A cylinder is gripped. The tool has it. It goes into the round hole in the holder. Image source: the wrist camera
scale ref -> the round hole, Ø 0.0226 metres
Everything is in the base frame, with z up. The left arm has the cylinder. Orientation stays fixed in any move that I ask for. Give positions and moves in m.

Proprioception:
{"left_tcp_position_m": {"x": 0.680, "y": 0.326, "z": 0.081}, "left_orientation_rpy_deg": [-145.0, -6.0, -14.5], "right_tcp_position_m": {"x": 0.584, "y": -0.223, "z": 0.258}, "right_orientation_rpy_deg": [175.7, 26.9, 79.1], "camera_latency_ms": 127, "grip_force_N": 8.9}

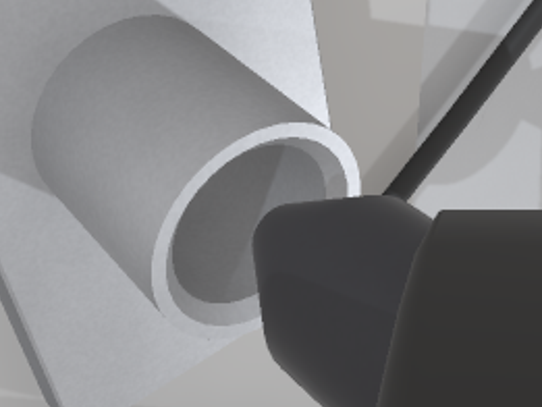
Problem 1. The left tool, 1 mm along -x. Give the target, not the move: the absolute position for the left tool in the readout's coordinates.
{"x": 0.679, "y": 0.326, "z": 0.081}
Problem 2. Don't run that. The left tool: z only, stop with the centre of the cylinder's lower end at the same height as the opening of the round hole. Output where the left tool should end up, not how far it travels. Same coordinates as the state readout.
{"x": 0.680, "y": 0.326, "z": 0.073}
